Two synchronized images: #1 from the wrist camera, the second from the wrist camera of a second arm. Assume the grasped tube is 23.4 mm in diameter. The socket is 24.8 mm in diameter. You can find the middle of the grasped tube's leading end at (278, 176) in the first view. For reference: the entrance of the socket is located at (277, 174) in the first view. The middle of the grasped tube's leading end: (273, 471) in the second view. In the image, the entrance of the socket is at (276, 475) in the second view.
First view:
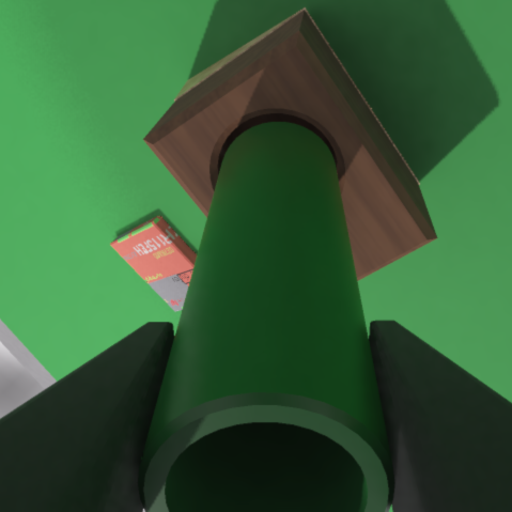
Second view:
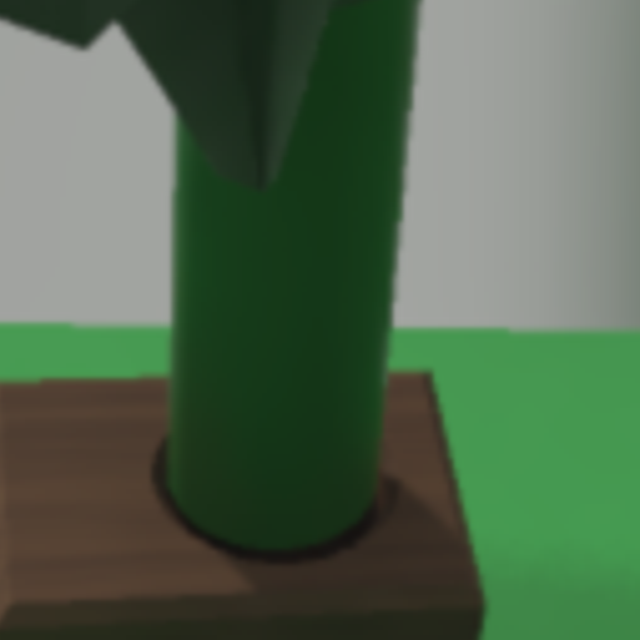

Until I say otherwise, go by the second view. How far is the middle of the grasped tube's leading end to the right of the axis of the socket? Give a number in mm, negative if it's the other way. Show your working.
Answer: Tip at (273, 471), socket at (276, 475)
Gap along the axis ≈ 0.8 mm
Pushed straight in, it lands at (272, 476)
Its miss has a component of 3.6 px to the left
Scale that way ≈ 9.0 px/mm
Offset = 3.6 / 9.0 = 0.4 mm
=> -0.4
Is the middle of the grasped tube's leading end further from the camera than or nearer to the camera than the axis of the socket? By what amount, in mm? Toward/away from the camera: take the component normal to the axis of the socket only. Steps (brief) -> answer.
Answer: The second view: tip at (273, 471), socket at (276, 475)
The first view: tip at (278, 176), socket at (277, 174)
Let g be the gap along the axis, d the offset away from the second view's camera, and s the offset to the right in the second view
s ≈ -0.4 mm
In the second view it looks 0.4 mm out along the axis: 0.73 g + 0.69 d = 0.4
In the first view it looks 0.4 mm across the axis (right is positive): -0.82 d - 0.58 s = 0.4
Solving: g = 0.7 mm, d = -0.2 mm
=> 0.2 mm nearer
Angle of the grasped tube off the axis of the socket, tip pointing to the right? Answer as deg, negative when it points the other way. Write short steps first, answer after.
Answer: Tip at (273, 471)
30 mm back along its center line: (284, 271)
If it were straight, that would be at (293, 262)
The difference has a component of 8.0 px to the left
At about 9.64 px/mm, that's 8.0 / 9.64 = 0.8 mm
Its tail end leans asin(0.8 / 30) = 2° that way, so its tip points to the right
=> 2
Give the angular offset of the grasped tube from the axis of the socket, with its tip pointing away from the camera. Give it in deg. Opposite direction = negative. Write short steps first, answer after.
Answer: If it were straight, the grasped tube would be seen about 47° from end-on
It's seen about 44° from end-on
Its tail end leans 47 - 44 = 3° nearer to the camera, so its tip points further from the camera
=> 3
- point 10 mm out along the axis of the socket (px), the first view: (273, 194)
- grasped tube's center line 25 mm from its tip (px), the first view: (276, 237)
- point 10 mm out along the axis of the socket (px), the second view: (282, 409)
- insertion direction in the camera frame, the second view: [-0.14, 0.78, 0.61]
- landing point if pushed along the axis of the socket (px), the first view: (279, 175)
